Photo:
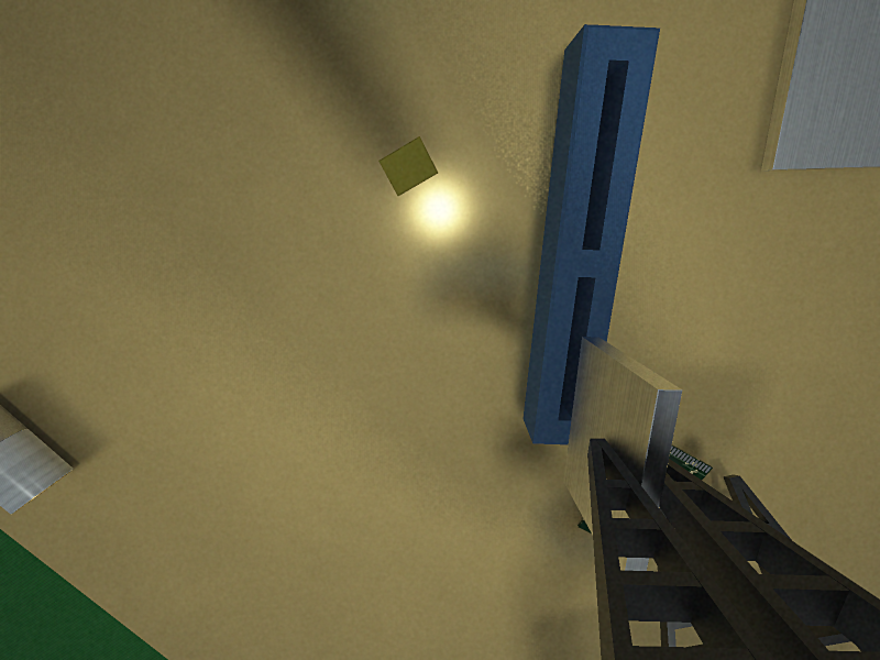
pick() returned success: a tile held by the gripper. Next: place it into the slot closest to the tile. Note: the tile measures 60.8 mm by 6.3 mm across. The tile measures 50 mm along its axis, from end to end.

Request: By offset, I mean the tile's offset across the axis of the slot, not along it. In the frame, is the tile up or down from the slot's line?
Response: It's down from the line in the frame.
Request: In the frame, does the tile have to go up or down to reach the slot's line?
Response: It has to go up in the frame.
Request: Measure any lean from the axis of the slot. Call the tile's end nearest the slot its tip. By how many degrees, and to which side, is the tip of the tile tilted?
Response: 2° to the left
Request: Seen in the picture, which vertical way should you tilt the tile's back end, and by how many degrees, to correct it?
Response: Down, 3°
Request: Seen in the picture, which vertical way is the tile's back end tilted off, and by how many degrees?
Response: Up, 3°
